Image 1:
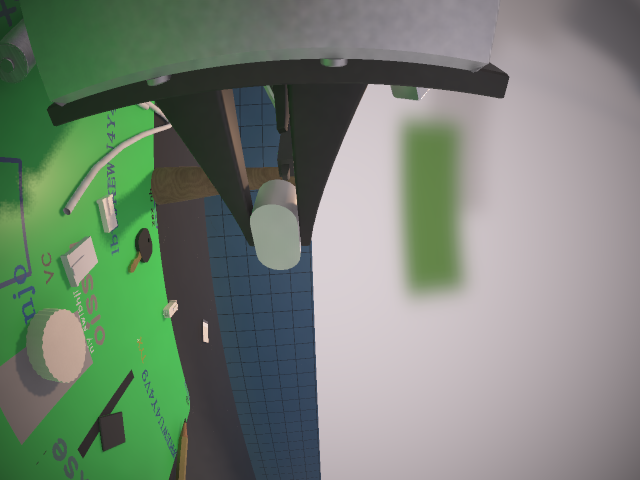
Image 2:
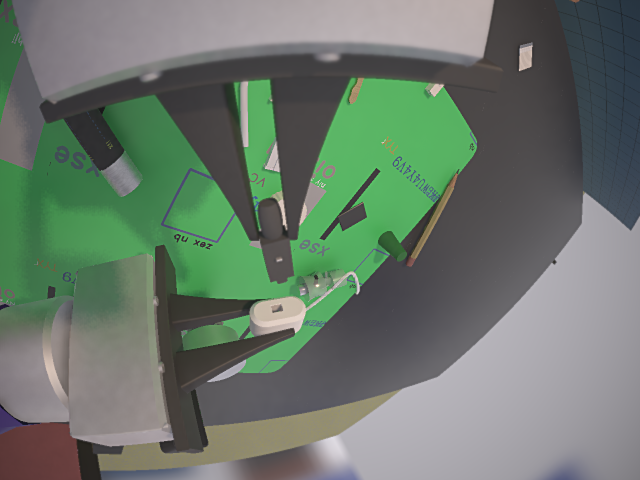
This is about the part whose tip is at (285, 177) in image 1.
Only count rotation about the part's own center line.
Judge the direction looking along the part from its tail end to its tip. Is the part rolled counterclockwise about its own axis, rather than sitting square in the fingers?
yes
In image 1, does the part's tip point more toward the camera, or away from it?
toward
